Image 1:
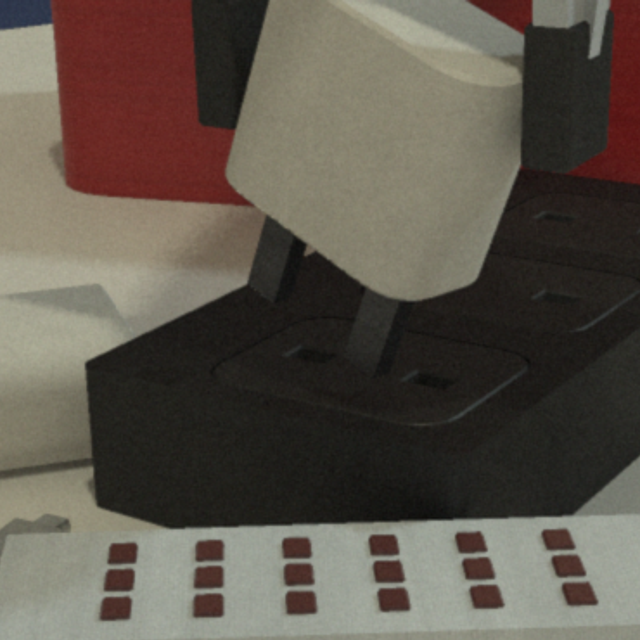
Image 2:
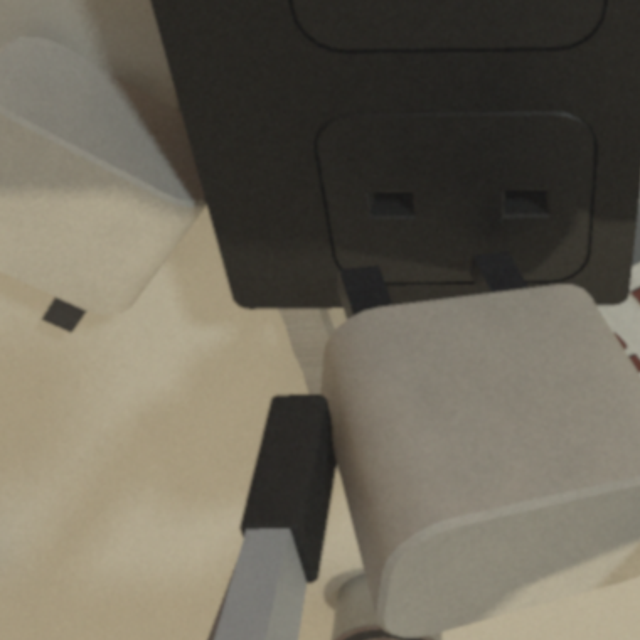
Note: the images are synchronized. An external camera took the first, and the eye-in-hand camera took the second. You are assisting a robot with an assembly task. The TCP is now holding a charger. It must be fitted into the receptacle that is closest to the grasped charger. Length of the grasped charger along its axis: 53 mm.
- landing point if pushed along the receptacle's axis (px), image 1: (316, 374)

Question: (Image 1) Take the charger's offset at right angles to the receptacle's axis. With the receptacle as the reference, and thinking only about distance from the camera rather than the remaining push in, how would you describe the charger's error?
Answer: Closer to the camera than the target

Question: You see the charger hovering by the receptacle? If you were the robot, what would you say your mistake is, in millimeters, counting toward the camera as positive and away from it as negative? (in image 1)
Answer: +3.0 mm
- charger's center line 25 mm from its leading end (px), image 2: (473, 381)
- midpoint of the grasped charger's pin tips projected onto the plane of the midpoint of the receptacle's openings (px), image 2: (427, 238)
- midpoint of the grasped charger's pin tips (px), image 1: (315, 329)

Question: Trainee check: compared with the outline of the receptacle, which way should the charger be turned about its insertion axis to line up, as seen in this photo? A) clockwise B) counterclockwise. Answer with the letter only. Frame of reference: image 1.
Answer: B

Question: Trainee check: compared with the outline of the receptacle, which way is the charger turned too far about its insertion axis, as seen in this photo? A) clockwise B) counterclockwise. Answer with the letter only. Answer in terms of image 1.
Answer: A
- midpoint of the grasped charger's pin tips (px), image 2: (424, 267)

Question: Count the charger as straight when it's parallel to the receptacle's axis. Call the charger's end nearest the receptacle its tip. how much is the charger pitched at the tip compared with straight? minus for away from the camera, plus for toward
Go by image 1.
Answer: -11.8°

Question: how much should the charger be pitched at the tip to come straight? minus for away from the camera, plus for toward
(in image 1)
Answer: +11.8°
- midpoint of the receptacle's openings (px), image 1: (370, 366)
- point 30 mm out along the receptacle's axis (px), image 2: (451, 339)
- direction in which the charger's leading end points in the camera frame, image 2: [-0.34, -0.59, 0.73]

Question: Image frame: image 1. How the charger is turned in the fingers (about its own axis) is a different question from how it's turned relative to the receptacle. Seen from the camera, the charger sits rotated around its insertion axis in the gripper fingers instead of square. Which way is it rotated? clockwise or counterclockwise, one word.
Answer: clockwise
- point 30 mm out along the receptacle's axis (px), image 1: (370, 180)
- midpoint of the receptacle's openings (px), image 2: (458, 204)

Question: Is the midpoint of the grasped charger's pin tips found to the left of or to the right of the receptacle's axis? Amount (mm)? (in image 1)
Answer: 8.5 mm left

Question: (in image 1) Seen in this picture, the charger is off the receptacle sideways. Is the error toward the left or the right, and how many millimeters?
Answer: Toward the left, 8.5 mm

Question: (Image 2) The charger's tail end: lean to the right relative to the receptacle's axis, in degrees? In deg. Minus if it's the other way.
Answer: 19.8

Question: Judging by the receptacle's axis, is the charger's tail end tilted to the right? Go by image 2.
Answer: yes
